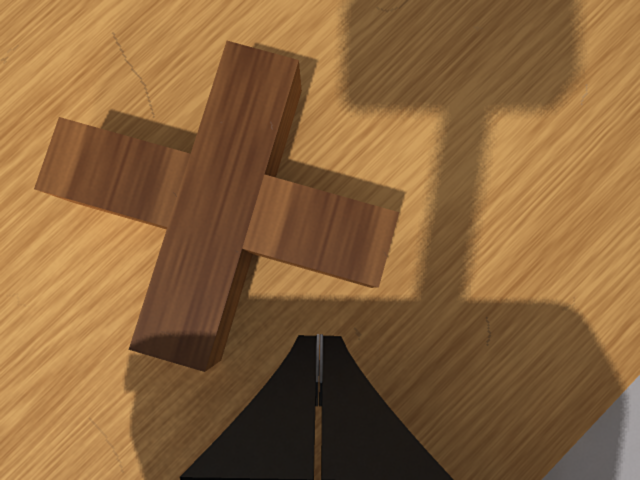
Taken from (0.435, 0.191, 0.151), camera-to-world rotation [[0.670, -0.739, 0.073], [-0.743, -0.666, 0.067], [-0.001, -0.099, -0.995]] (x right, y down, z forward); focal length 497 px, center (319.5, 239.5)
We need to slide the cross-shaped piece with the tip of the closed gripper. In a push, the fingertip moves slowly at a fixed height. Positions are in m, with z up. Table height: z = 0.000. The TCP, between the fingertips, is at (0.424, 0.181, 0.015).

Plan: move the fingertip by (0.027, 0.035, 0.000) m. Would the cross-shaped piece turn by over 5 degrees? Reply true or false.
true

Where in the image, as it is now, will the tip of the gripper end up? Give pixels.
(292, 187)

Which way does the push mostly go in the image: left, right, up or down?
up

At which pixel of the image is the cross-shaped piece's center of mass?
(223, 207)
